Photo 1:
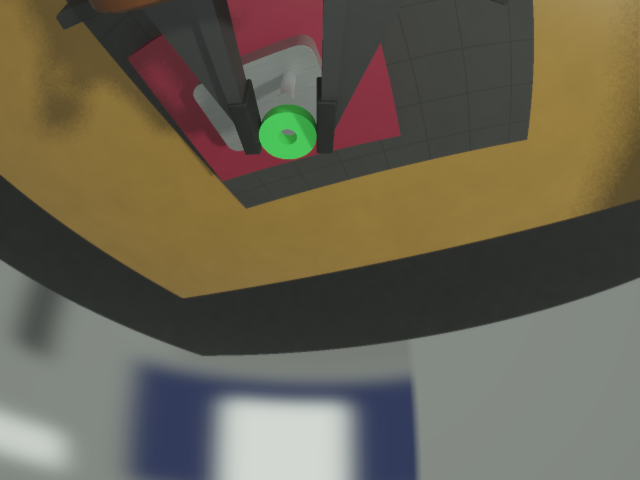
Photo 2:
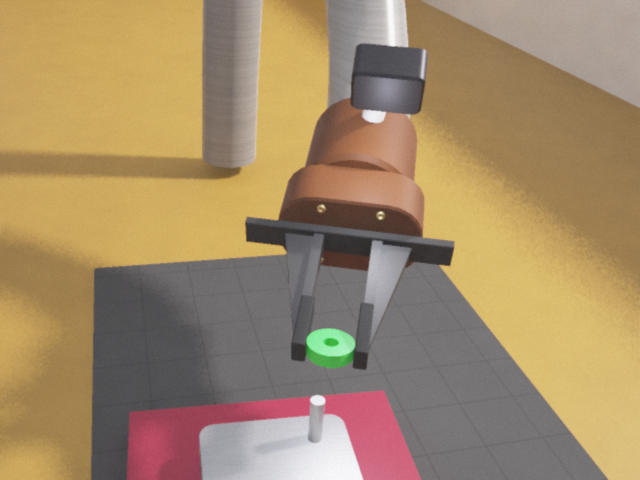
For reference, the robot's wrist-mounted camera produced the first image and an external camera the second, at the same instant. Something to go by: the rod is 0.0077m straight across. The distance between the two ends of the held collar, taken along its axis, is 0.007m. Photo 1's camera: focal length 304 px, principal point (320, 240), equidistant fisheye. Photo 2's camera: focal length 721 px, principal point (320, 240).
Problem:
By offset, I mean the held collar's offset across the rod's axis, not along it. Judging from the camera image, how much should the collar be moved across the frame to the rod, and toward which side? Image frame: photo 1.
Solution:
3.5 mm toward the left

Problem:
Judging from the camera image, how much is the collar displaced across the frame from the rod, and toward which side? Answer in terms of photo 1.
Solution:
3.5 mm toward the right

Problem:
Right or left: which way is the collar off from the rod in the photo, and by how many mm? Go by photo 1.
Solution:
Right, 3.5 mm

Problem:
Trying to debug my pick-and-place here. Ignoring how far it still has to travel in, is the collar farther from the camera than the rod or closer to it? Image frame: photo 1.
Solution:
Closer

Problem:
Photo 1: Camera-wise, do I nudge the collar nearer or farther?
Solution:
farther

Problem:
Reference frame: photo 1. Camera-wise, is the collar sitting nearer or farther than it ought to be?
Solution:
nearer

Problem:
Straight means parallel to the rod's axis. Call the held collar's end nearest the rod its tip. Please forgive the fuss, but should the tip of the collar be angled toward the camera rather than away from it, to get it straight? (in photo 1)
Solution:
Yes

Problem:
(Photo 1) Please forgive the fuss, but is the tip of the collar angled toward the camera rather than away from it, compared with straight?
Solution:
No
